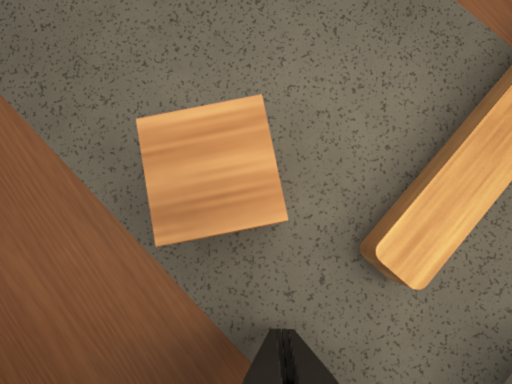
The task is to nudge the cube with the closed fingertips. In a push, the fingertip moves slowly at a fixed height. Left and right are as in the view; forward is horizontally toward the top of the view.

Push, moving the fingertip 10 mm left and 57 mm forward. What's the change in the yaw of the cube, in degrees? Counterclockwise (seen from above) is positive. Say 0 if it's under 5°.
10
